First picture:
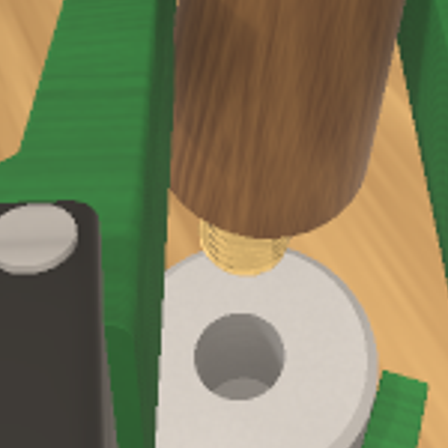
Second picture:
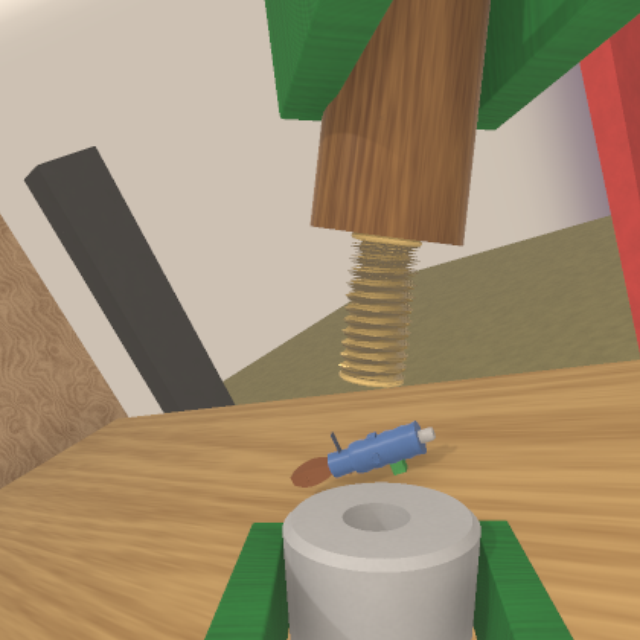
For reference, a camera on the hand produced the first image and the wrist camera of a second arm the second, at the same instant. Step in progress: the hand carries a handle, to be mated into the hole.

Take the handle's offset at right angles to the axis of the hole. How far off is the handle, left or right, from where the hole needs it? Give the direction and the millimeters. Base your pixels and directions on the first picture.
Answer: 1.1 mm right
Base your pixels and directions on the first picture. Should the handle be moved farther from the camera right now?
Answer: No
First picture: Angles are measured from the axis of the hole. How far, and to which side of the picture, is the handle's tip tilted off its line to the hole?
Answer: 7° to the left
